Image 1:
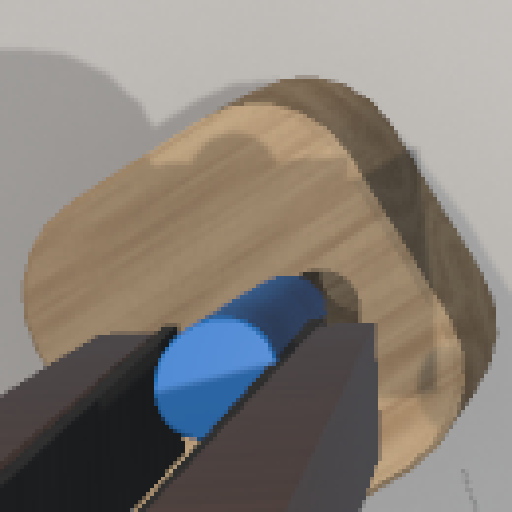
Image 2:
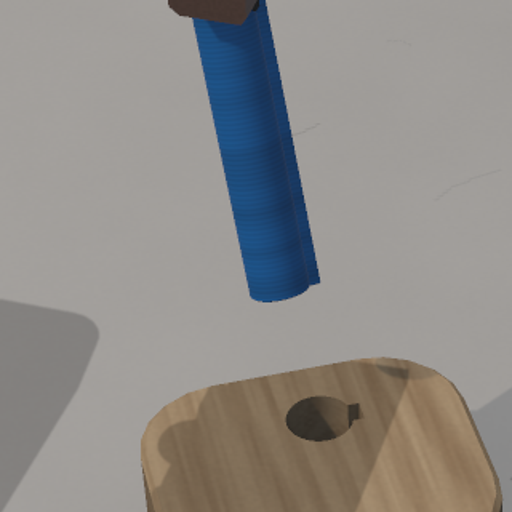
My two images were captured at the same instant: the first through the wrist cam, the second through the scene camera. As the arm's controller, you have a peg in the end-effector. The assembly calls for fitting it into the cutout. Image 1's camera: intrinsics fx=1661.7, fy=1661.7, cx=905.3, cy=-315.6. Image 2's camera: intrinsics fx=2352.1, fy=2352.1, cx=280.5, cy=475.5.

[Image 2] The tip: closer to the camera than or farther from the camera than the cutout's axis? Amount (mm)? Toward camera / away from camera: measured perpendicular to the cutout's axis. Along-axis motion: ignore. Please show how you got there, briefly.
Image 2: tip at (280, 291), cutout at (319, 418)
Image 1: tip at (283, 317), cutout at (319, 311)
Let g be the gap along the axis, d the offset away from image 2's camera, and s the offset to the right in image 2
s ≈ -3.9 mm
In image 2 it looks 15.4 mm out along the axis: 0.75 g + 0.67 d + 0.01 s = 15.4
In image 1 it looks 2.4 mm out along the axis: 0.45 g - 0.82 d + 0.35 s = 2.4
Solving: g = 16.6 mm, d = 4.5 mm
=> Farther, 4.5 mm
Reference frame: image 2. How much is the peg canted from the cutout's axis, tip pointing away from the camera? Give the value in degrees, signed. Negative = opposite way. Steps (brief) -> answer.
If it were straight, the peg would be seen about 51° from end-on
It's seen about 71° from end-on
Its back end leans 71 - 51 = 20° farther from the camera, so its tip points closer to the camera
=> -20
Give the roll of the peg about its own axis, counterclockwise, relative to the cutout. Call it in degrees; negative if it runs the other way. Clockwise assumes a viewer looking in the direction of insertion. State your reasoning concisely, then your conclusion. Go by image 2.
Across its tip, its midline runs from (246, 299) to (314, 282)
Matched to the cutout, that would run from (245, 299) to (314, 282)
So it's rolled about 2° counterclockwise
=> +2
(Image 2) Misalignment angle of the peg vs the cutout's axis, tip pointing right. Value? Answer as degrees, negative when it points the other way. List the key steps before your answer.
Tip at (280, 291)
30 mm back along its center line: (230, 47)
If it were straight, that would be at (267, 79)
The difference has a component of 35.9 px left
At about 8.88 px/mm, that's 35.9 / 8.88 = 4.0 mm
Its back end leans asin(4.0 / 30) = 8° that way, so its tip points right
=> +8
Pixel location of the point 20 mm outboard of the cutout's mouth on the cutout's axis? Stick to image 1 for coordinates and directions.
(236, 391)
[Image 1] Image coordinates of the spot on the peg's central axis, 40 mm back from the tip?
(229, 366)
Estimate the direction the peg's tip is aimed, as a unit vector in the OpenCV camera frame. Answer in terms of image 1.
[-0.26, 0.27, 0.93]
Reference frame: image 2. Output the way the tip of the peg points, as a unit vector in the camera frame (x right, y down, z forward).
[0.19, 0.90, 0.39]
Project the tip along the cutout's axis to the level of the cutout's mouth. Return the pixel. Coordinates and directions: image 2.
(286, 396)
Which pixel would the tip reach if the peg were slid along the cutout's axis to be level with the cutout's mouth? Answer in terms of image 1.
(347, 258)
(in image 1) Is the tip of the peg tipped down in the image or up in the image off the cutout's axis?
Down
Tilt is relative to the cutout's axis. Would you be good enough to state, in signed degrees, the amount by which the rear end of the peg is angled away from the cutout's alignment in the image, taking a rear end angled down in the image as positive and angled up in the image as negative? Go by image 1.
-14°
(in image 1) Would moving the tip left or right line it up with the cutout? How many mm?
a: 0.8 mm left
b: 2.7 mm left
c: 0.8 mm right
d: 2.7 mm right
b
